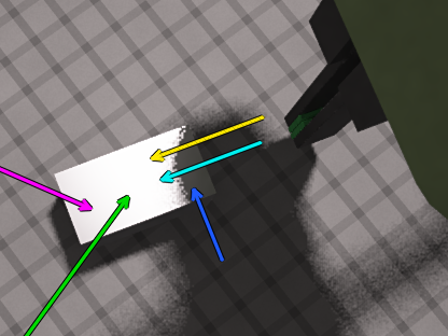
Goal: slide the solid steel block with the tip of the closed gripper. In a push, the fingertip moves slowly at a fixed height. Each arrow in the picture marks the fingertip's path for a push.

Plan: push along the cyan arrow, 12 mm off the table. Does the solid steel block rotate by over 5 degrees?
No.
